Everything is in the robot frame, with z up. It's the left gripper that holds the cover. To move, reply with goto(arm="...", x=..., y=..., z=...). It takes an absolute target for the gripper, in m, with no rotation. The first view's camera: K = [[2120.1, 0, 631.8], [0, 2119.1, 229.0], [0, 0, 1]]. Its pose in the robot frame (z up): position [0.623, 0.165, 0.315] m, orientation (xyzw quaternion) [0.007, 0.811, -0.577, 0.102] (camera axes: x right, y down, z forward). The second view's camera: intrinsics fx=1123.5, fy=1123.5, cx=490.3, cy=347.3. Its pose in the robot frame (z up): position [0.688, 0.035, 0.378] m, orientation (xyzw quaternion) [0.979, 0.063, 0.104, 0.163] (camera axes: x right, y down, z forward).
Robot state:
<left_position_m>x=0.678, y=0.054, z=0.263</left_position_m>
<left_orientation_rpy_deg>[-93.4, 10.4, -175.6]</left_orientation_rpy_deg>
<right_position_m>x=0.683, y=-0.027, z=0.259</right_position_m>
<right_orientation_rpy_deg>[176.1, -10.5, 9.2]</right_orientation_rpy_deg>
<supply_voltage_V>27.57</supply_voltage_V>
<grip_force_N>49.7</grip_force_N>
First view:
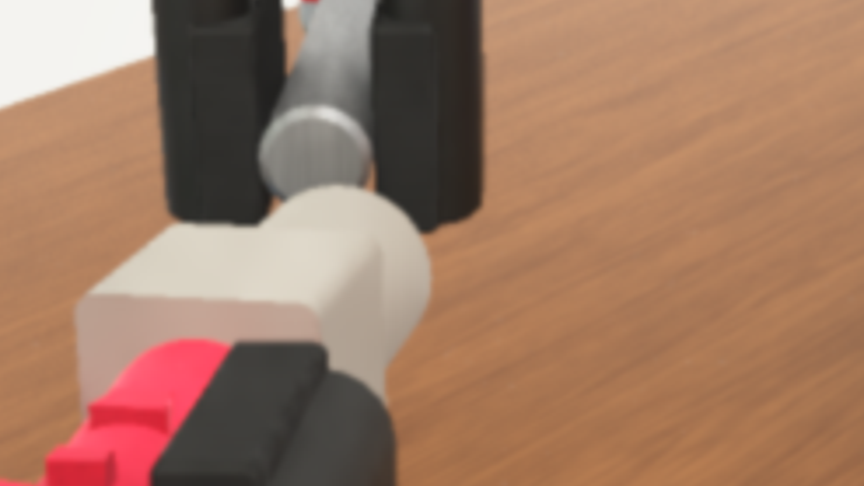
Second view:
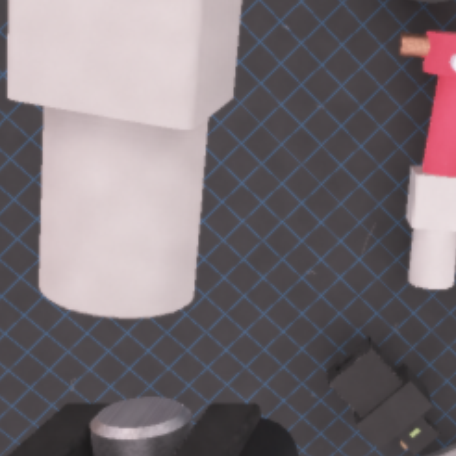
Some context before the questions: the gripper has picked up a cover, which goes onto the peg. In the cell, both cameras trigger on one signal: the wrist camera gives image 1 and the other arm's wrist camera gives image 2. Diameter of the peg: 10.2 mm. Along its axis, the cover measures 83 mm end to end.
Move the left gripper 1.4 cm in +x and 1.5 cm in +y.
goto(arm="left", x=0.692, y=0.069, z=0.263)
